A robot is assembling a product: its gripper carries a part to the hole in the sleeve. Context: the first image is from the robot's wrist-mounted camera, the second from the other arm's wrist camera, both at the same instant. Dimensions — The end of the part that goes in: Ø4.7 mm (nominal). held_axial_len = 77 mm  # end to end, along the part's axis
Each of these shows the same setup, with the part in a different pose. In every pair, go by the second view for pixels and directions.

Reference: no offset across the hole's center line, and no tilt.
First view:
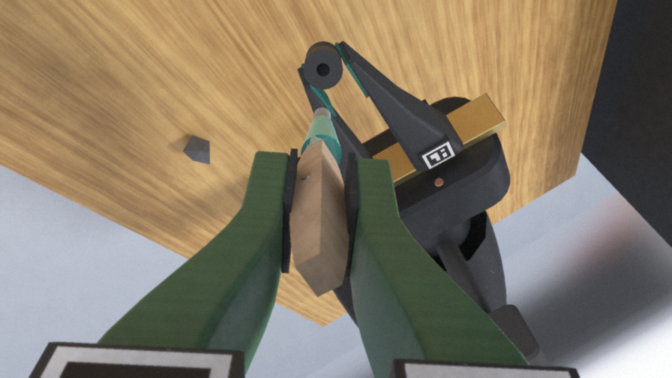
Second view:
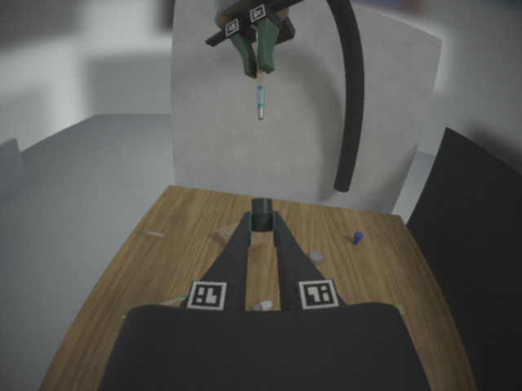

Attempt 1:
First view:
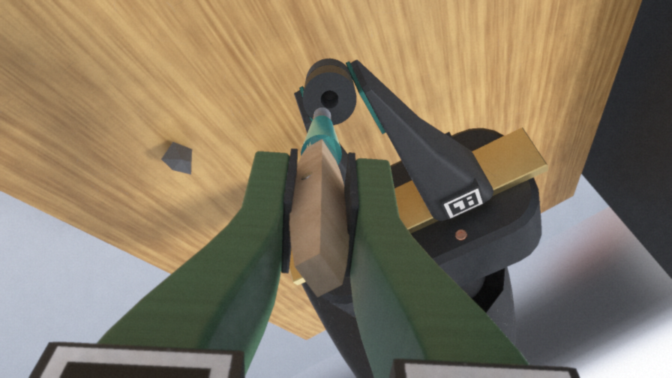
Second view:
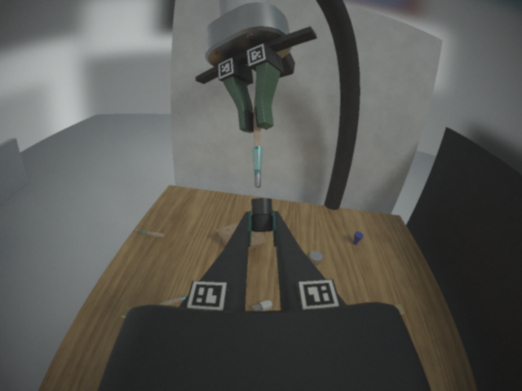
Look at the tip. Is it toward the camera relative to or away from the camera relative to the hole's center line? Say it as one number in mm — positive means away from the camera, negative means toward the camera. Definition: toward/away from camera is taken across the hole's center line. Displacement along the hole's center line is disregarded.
-0.8
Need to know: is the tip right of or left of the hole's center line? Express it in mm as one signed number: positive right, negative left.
-2.8
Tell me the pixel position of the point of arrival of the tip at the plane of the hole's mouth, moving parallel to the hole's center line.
(257, 199)
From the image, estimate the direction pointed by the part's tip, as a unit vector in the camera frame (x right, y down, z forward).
[0.01, 0.99, -0.12]

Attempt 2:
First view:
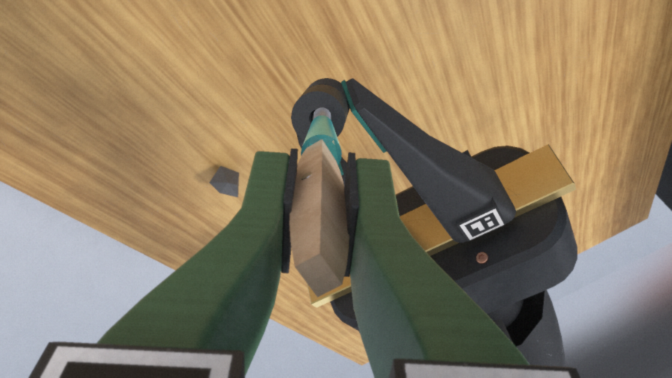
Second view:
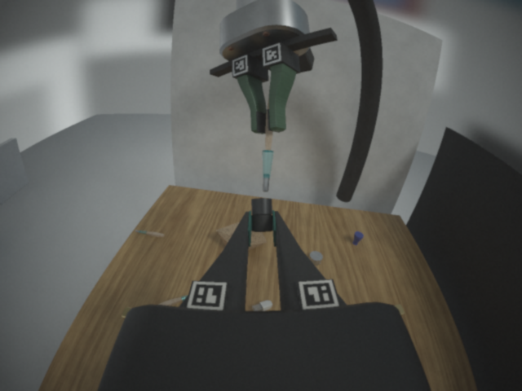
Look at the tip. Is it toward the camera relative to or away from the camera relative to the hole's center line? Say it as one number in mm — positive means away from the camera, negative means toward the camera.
1.1
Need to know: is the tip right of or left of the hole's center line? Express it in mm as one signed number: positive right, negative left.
2.9
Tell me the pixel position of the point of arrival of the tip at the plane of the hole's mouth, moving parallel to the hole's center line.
(265, 199)
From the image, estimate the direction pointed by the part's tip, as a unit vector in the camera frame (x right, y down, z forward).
[-0.06, 1.00, -0.02]

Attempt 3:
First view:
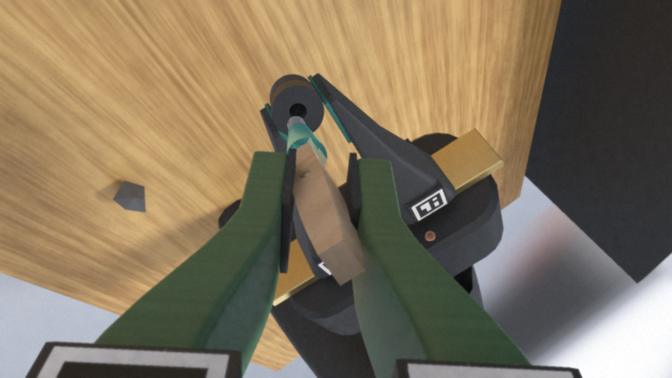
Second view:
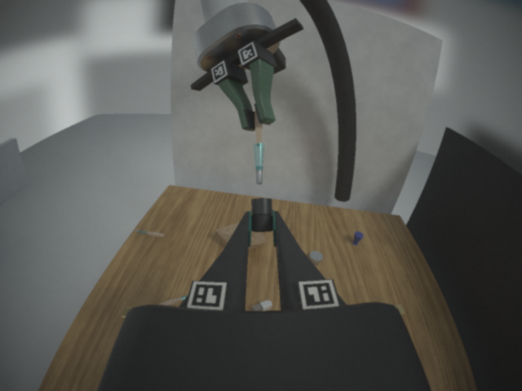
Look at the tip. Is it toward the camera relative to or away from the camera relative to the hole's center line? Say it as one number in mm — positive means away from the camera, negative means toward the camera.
0.2
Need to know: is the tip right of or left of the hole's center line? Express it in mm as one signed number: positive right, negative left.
-1.7
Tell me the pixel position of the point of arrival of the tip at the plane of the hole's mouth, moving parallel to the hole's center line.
(259, 199)
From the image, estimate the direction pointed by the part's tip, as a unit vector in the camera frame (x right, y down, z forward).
[0.01, 0.99, -0.12]

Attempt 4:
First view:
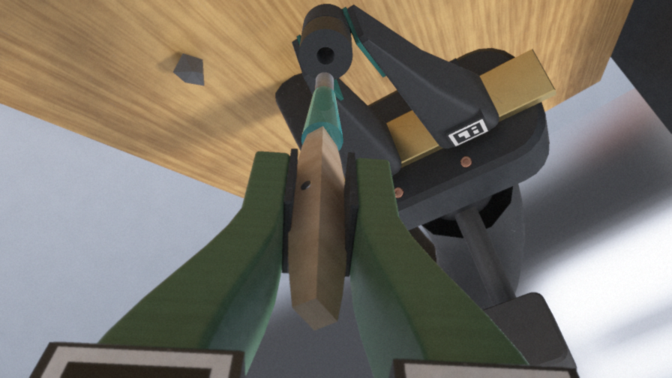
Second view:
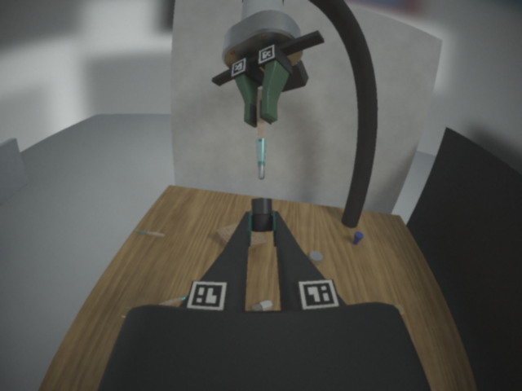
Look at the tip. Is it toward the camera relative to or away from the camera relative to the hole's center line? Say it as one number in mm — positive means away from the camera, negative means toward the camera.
-0.1
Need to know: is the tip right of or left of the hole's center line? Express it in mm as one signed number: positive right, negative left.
-0.1
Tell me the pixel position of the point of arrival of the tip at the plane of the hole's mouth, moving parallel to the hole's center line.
(261, 199)
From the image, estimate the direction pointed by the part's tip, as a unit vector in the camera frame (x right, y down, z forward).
[0.01, 0.99, -0.12]

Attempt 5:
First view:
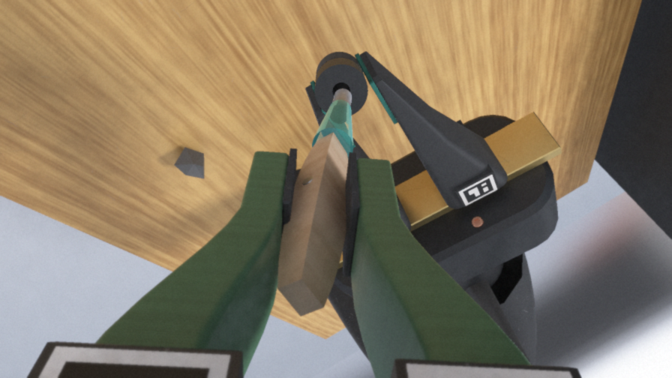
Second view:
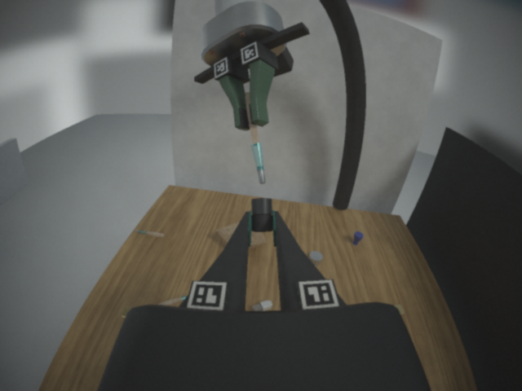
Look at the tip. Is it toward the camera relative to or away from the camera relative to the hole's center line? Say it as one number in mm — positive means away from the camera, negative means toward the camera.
1.3
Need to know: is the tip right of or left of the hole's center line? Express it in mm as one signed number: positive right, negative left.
1.0
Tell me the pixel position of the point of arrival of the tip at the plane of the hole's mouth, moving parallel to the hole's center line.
(263, 199)
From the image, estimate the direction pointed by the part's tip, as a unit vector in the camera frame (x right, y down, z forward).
[0.16, 0.98, -0.07]
